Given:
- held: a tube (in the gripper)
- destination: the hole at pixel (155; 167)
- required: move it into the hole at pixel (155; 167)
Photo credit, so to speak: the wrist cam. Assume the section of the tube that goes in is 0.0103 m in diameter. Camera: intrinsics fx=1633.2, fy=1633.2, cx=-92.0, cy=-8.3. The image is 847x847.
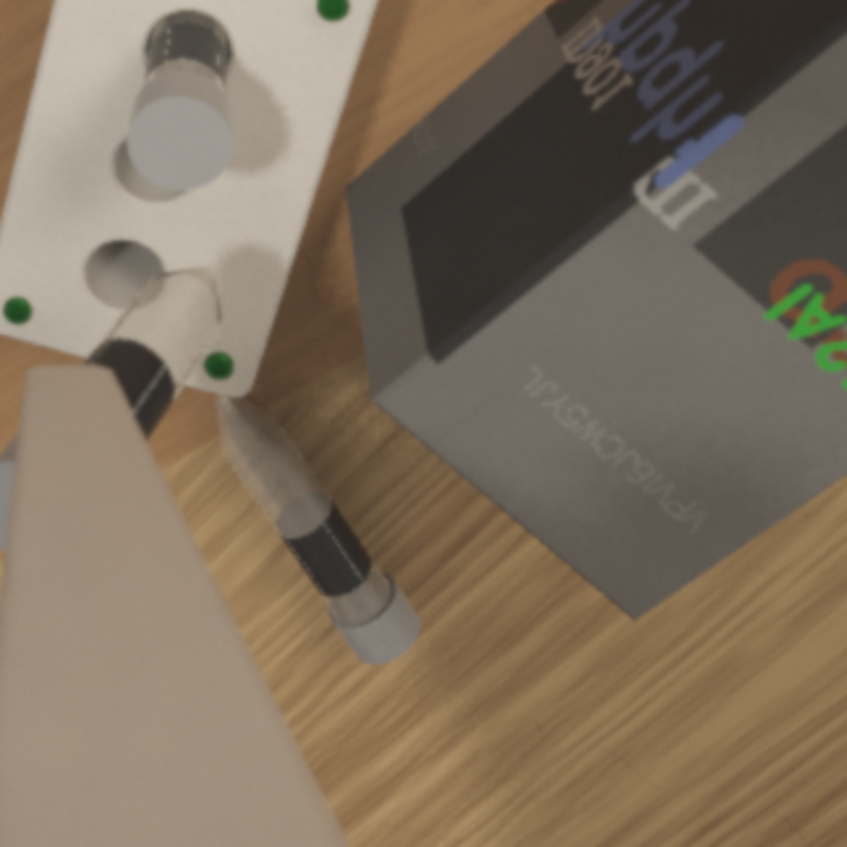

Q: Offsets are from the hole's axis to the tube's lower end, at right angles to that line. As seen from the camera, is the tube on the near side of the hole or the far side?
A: far
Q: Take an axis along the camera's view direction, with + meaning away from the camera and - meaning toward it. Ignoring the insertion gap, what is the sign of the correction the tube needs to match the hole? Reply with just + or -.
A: -
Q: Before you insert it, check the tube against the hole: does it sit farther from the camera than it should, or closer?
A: Farther
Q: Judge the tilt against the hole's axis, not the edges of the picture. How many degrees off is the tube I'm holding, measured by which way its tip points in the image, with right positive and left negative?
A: 17°
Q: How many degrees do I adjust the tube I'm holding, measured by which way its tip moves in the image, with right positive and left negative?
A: -17°
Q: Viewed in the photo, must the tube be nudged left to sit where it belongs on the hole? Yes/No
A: Yes
